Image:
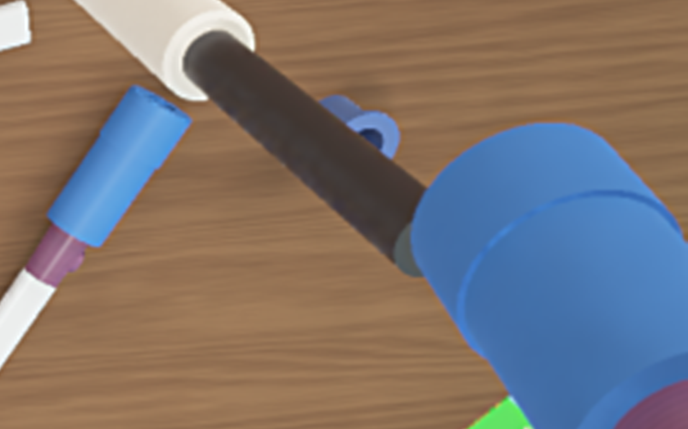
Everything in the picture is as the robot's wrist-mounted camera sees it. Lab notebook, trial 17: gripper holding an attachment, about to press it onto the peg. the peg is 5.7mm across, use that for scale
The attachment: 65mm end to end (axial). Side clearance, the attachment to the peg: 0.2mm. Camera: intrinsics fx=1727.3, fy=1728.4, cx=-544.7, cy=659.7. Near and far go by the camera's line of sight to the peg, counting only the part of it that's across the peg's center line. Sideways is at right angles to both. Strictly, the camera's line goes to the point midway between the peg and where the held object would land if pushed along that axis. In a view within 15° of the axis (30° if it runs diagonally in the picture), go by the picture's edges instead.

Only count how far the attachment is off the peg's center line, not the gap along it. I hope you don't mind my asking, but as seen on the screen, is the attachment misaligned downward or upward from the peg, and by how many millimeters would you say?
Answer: Upward, 5 mm
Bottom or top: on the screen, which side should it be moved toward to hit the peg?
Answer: bottom
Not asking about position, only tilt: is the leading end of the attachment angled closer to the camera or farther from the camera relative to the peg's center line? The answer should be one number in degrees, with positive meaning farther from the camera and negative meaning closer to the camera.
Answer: +1
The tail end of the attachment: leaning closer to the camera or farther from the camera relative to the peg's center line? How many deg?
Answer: 1 degree closer
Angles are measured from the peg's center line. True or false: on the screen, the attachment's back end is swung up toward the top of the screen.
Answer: False
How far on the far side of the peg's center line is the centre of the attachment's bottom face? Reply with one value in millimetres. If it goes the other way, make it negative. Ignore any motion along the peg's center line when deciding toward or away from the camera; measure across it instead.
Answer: -4
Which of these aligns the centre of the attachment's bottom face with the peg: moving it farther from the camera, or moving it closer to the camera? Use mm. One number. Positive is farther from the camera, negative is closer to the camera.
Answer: +4
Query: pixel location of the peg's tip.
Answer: (431, 243)
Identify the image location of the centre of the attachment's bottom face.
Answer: (513, 211)
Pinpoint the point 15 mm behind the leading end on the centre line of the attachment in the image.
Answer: (595, 318)
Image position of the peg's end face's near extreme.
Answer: (407, 225)
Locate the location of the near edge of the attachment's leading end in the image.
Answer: (450, 160)
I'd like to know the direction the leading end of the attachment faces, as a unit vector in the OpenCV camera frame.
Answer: [0.09, -0.66, 0.74]
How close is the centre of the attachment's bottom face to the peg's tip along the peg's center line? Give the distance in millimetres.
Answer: 10 mm
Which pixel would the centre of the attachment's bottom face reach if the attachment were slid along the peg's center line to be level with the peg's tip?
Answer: (449, 163)
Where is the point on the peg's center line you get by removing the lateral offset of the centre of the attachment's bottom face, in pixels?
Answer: (492, 294)
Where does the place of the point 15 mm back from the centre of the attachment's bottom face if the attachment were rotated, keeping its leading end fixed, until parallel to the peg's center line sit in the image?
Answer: (627, 296)
